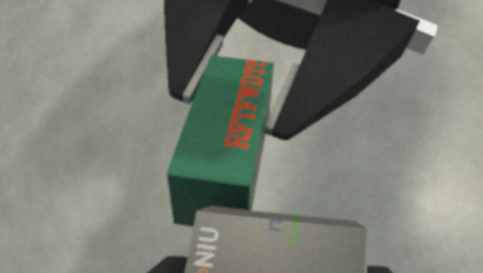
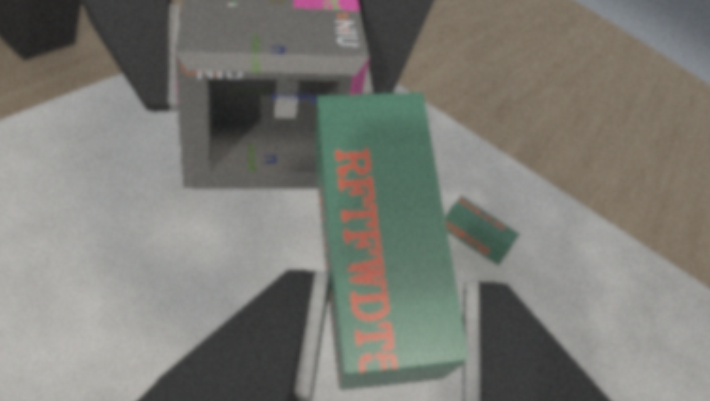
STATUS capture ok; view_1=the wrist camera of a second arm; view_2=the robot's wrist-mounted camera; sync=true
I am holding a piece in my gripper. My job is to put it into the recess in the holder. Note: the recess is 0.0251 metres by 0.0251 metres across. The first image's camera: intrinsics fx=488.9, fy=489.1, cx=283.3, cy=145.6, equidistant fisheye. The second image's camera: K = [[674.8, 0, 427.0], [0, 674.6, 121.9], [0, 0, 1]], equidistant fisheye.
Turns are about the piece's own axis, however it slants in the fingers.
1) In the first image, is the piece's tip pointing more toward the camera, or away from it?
Toward

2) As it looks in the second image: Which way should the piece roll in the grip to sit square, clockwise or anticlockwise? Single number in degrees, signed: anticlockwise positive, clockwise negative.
+8

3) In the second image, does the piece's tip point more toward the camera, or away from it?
Away

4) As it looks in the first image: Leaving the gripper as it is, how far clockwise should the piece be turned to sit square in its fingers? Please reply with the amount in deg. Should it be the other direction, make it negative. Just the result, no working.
+8
